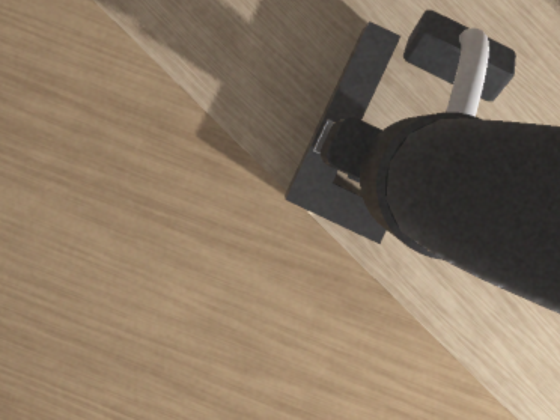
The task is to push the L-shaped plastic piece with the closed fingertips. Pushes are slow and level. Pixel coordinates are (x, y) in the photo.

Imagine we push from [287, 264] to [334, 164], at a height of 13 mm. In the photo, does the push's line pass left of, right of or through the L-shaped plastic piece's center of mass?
Through it

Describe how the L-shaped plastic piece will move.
It slides along with almost no turn.
